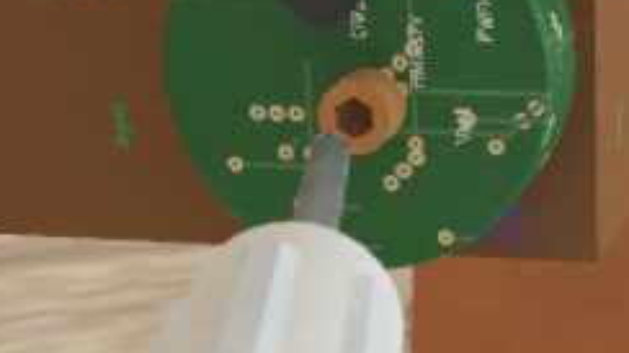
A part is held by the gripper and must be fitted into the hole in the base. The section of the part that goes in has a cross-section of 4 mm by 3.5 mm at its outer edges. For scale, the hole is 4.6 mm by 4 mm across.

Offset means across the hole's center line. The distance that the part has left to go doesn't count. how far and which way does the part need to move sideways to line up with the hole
4 mm left
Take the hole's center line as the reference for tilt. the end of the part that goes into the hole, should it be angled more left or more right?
right
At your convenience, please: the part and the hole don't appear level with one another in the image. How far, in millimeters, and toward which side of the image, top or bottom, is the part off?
Toward the top, 2 mm
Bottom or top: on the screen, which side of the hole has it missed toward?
top
